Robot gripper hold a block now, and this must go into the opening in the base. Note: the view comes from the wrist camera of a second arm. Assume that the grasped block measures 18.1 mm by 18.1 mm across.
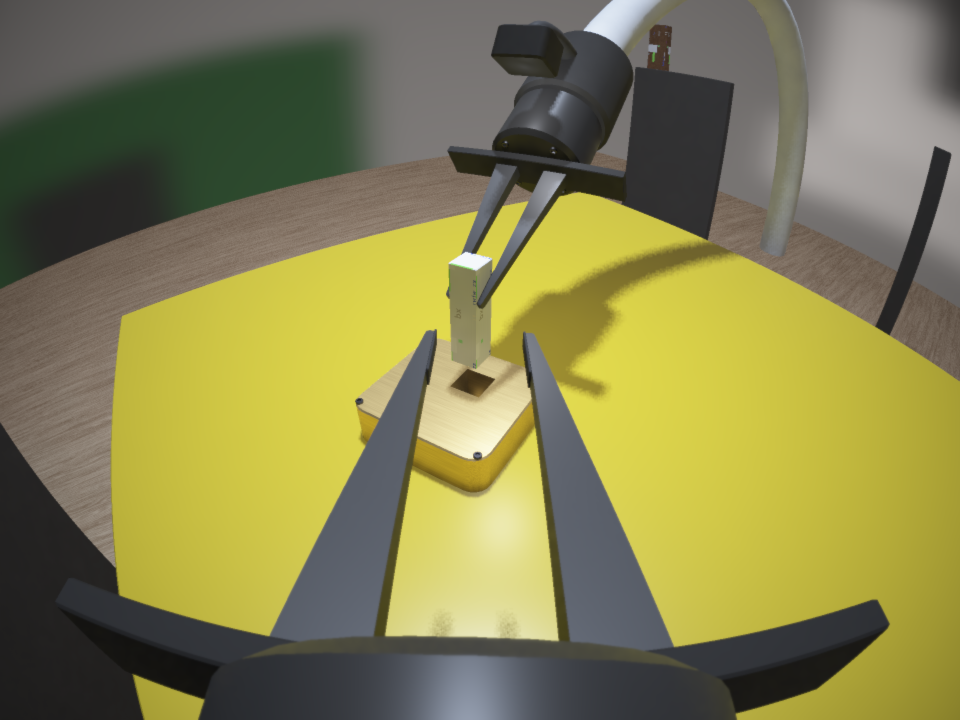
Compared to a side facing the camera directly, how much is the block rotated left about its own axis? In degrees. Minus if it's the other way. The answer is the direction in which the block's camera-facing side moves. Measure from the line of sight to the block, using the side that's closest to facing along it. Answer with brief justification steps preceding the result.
Across its lower end, its midline runs from (459, 354) to (482, 362)
Square to the camera, that would run from (457, 358) to (484, 358)
So it's rolled about 32° left
So: +32

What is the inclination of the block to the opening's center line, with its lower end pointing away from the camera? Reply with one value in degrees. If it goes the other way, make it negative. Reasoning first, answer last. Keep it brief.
If it were straight, the block would be seen about 54° from end-on
It's seen about 54° from end-on
Its rear end leans 54 - 54 = 0°
So: 0
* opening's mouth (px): (473, 382)
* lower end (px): (471, 358)
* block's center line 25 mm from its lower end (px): (470, 324)
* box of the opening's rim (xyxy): [449, 368, 495, 397]
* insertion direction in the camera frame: [0.00, 0.81, 0.59]
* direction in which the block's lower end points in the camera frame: [-0.01, 0.81, 0.59]
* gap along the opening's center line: 19.6 mm
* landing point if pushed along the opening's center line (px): (471, 382)
